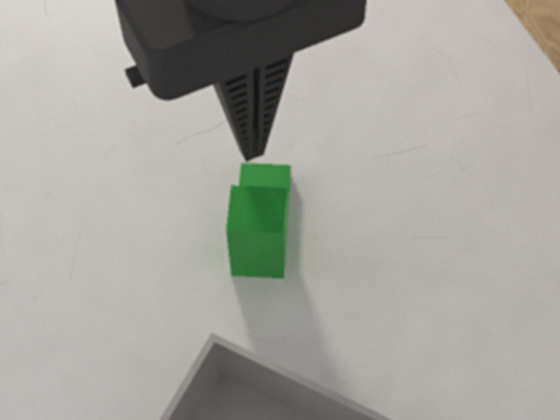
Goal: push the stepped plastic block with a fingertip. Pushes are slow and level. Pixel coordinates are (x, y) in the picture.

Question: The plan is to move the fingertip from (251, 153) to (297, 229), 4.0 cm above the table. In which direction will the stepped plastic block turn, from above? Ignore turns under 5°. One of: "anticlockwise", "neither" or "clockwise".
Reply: clockwise
